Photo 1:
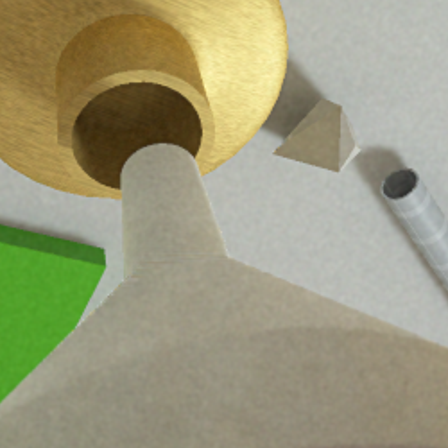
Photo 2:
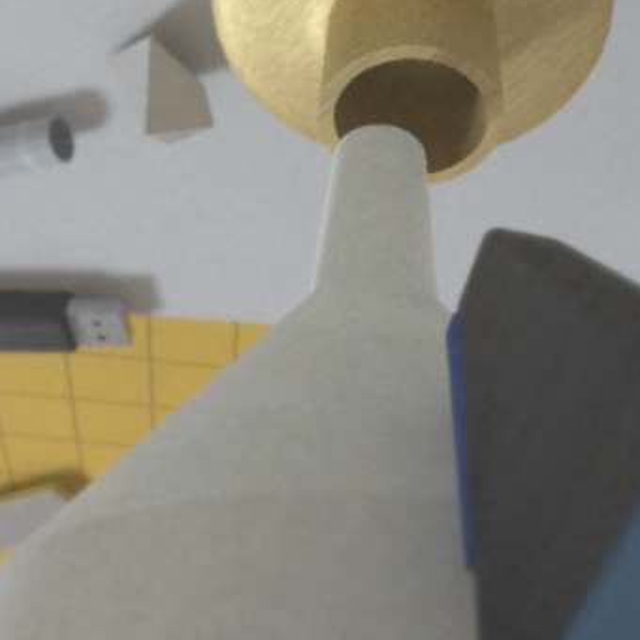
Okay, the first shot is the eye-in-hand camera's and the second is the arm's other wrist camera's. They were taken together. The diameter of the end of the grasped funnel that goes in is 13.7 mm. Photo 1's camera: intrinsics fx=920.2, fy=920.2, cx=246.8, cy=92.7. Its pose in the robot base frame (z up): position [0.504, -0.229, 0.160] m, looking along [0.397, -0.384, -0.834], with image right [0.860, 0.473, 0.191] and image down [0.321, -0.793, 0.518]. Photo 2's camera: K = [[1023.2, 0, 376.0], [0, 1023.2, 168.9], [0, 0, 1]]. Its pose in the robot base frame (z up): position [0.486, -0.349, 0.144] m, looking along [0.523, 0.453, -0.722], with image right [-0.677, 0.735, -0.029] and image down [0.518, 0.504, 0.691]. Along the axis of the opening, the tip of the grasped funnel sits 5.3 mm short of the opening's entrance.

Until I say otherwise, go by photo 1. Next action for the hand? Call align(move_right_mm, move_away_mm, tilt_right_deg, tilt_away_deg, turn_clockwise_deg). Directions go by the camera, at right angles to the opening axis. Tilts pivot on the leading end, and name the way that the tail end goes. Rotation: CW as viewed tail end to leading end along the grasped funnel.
align(-2.2, -3.3, 0, 0, 0)
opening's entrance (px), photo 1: (137, 138)
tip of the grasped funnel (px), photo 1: (159, 175)
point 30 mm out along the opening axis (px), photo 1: (161, 282)
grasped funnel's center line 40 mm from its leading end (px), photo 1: (202, 401)
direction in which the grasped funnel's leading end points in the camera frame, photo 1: [-0.19, -0.52, 0.83]
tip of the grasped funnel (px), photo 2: (379, 159)
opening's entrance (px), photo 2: (410, 120)
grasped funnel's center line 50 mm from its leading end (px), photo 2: (363, 568)
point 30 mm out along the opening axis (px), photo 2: (409, 316)
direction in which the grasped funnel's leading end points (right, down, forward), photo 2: [0.03, -0.69, 0.72]
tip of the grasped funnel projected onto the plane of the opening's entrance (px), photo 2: (380, 129)
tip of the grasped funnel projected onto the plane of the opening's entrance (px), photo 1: (155, 154)
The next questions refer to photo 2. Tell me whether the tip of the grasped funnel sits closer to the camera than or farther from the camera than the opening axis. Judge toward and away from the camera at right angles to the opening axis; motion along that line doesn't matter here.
farther
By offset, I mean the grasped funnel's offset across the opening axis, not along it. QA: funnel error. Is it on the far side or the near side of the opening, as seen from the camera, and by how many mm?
Far side, 1.6 mm
